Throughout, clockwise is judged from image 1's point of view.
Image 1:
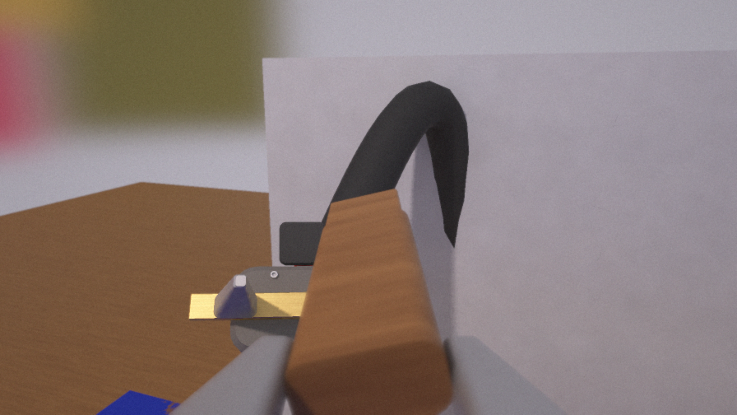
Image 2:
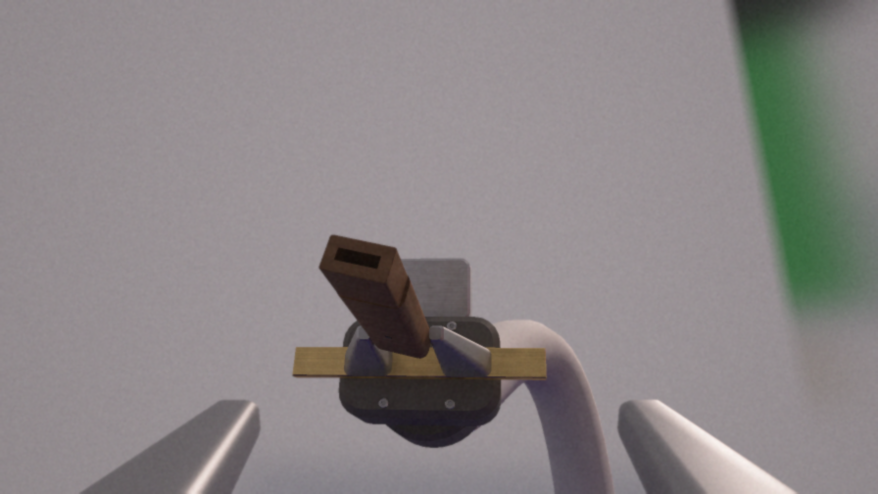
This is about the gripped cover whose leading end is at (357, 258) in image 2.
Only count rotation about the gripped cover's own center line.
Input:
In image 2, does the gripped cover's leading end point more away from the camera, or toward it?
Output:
Toward
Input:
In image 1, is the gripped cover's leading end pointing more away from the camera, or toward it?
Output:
Away
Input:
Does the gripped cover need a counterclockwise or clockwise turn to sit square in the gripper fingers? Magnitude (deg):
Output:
Clockwise, 13.1 degrees
